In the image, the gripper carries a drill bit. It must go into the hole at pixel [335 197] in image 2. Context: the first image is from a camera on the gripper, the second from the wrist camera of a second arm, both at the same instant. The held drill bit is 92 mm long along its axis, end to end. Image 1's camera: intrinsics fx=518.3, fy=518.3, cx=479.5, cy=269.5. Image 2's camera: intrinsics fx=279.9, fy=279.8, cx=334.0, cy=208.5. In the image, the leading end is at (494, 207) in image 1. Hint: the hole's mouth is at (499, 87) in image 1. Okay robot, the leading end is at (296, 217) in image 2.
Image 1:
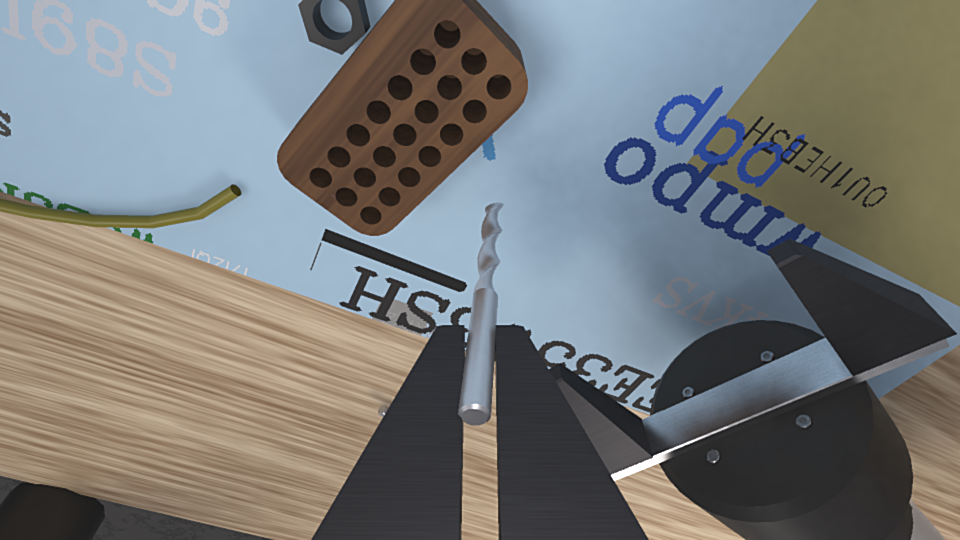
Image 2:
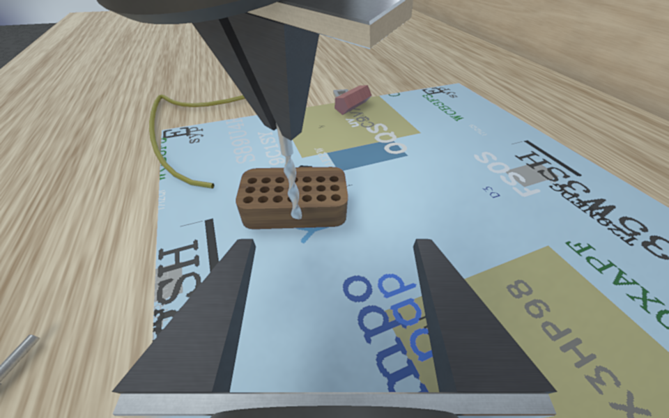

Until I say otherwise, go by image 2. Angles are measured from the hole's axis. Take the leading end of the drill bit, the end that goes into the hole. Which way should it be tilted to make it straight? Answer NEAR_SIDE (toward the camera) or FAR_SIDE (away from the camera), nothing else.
FAR_SIDE

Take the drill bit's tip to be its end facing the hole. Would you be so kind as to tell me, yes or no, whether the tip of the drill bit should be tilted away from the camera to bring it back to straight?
Yes

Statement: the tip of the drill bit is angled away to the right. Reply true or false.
true

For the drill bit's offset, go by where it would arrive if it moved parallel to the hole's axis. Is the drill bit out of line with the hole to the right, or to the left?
left

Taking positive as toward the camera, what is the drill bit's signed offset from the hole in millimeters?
+27.1 mm

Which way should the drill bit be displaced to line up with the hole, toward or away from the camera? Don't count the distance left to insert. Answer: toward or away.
away

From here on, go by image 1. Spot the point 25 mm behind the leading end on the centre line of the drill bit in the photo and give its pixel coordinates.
(490, 245)

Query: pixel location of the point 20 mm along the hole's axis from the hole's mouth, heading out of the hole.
(501, 109)

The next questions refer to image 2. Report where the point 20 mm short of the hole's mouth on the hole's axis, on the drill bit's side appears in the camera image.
(336, 177)

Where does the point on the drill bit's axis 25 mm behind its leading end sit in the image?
(292, 188)

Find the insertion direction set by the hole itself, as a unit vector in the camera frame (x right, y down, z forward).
[-0.03, 0.69, 0.72]

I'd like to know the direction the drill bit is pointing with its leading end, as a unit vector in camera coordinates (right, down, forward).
[0.01, 0.73, 0.68]

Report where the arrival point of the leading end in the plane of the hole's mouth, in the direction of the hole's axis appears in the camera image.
(297, 224)

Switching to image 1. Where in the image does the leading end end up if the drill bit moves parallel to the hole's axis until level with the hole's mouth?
(493, 195)
